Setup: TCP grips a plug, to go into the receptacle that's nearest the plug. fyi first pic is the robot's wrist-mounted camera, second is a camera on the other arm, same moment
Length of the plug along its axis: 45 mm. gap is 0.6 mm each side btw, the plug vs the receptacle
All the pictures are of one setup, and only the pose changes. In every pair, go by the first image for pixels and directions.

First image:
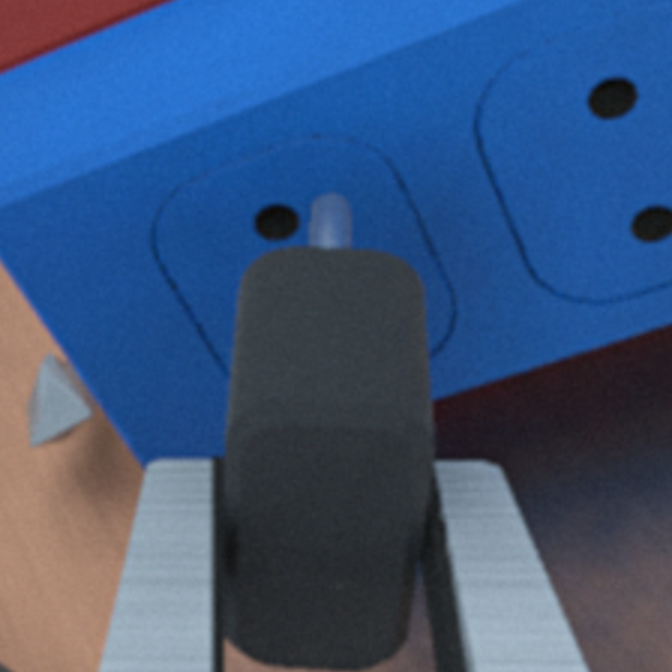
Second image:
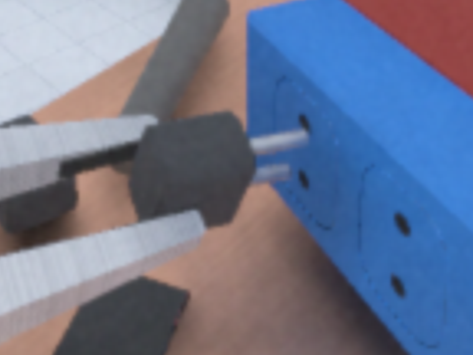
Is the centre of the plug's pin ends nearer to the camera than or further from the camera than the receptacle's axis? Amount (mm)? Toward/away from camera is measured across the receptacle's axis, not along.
nearer, 4.4 mm
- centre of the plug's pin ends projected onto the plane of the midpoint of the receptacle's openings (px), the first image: (323, 249)

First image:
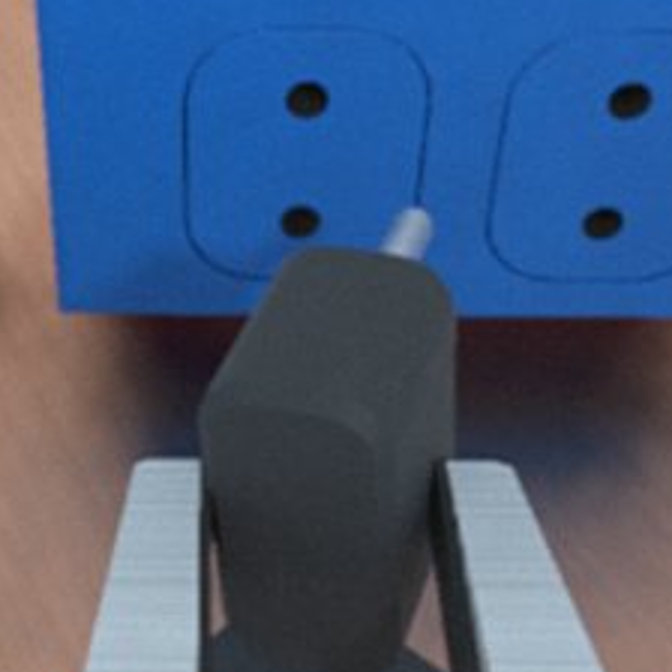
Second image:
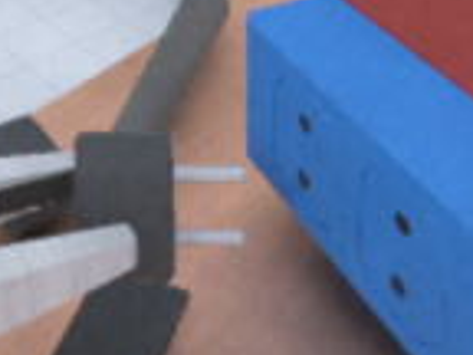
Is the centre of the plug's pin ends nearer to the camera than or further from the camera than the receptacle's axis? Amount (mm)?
further, 3.1 mm
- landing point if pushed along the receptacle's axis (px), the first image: (395, 169)
